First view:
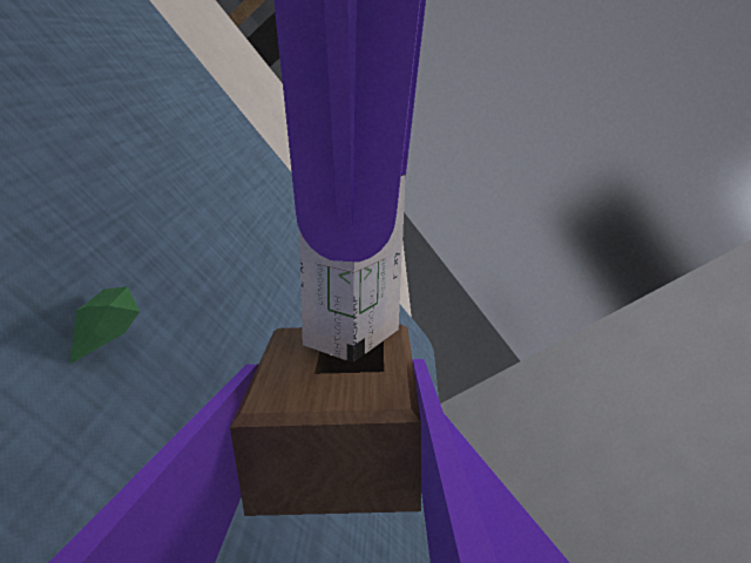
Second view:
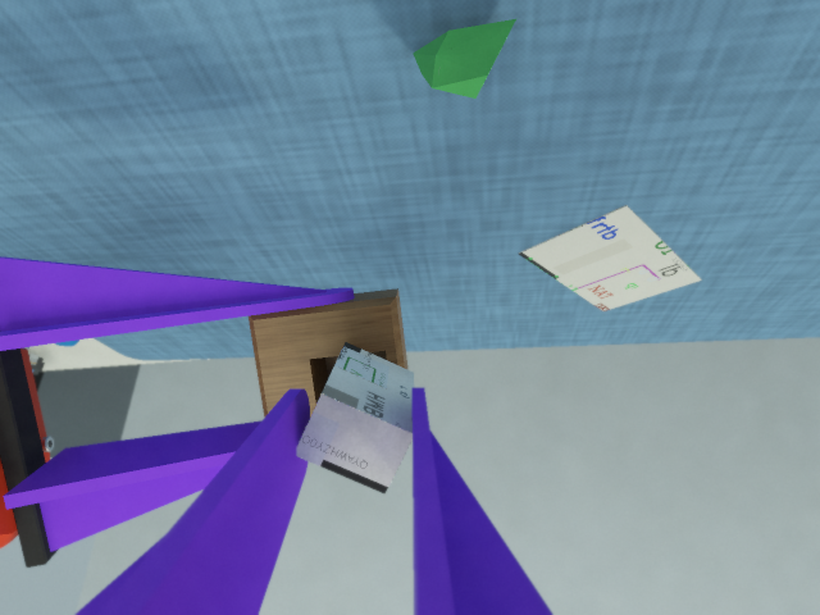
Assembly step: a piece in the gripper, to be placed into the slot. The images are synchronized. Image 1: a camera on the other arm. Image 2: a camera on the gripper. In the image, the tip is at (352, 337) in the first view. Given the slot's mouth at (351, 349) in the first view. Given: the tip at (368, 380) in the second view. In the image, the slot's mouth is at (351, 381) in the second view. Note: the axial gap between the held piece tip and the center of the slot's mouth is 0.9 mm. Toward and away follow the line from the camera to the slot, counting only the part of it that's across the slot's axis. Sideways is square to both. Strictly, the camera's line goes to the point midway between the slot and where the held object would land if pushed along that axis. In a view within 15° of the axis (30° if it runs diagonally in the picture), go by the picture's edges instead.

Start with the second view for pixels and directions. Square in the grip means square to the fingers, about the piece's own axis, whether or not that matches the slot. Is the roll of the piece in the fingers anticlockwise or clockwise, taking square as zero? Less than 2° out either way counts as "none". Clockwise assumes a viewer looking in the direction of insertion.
clockwise

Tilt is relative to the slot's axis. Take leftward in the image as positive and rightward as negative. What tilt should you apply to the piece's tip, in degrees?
-1.7°

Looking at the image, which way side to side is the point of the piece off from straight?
Left

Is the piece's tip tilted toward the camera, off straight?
Yes.

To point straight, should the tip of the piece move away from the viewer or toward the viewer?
away

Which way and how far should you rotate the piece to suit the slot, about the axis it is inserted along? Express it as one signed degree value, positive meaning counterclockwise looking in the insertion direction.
+32.0°

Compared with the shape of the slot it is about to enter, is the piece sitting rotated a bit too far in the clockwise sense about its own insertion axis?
Yes

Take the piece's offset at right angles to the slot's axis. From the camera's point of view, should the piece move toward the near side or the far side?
Toward the far side.

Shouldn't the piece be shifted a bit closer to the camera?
No

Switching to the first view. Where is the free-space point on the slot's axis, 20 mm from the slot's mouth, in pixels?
(347, 274)

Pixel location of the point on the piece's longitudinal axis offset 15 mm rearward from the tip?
(352, 282)

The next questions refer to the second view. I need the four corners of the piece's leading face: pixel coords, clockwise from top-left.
(345, 341), (413, 372), (391, 417), (324, 387)

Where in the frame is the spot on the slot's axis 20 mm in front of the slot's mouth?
(341, 403)

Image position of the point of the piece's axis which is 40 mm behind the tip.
(354, 442)

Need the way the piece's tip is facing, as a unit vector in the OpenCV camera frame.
[0.00, -0.20, 0.98]

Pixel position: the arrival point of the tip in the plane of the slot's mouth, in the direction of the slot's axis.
(369, 379)

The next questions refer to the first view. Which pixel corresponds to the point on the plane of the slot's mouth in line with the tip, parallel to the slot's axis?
(352, 340)
